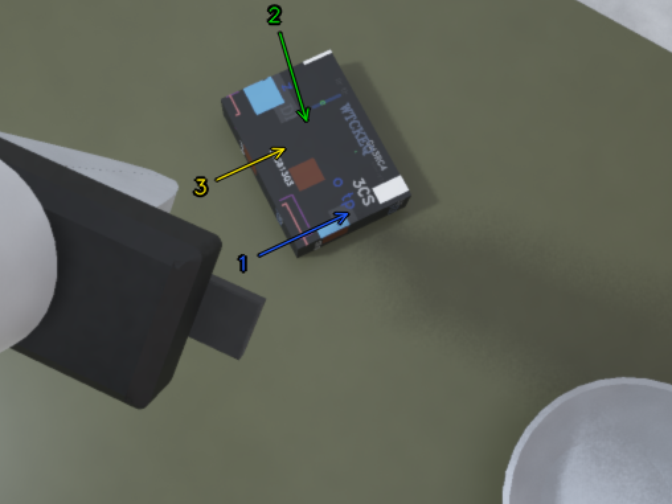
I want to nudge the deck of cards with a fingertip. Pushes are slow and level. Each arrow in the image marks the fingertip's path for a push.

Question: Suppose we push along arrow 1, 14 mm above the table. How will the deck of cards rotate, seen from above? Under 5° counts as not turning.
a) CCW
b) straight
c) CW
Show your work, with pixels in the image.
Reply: The push goes from (259, 255) to (346, 213).
In the image, it goes mostly right.
The center of mass is at (313, 153).
The push's line passes below the center of mass.
Pushing right, below the center of mass, turns it counterclockwise.
Answer: a
